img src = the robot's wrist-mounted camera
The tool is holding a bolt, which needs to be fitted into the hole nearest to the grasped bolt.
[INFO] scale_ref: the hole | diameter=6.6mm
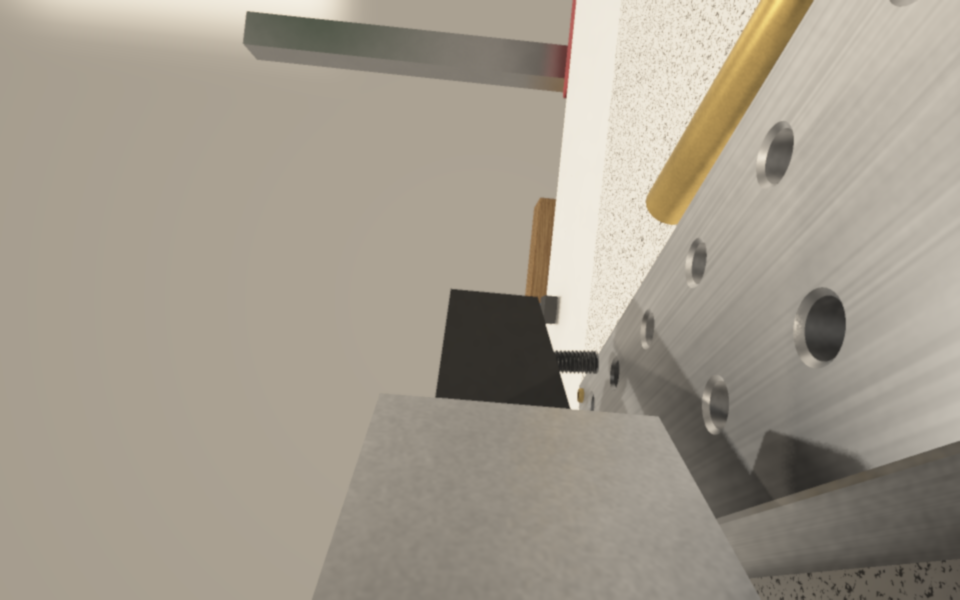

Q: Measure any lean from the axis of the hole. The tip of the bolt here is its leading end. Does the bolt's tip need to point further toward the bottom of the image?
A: Yes

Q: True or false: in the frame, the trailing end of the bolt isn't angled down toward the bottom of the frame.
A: False

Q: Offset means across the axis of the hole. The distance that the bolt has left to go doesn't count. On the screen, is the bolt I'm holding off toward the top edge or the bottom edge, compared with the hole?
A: top

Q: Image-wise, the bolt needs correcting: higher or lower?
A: Lower

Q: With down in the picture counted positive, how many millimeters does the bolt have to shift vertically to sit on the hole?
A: 2.3 mm

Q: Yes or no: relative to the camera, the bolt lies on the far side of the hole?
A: Yes

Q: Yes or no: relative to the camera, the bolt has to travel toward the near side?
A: Yes
